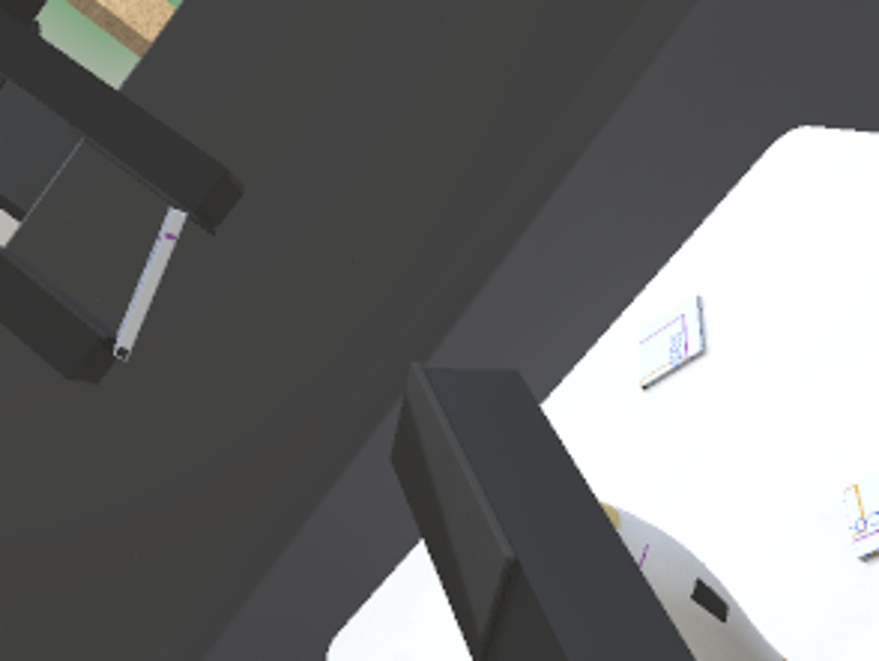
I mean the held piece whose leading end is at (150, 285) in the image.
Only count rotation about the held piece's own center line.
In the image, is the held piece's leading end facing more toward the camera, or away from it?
Toward
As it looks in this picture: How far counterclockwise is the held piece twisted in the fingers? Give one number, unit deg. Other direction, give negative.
+15
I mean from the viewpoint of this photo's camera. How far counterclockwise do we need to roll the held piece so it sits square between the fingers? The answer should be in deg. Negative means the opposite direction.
-15
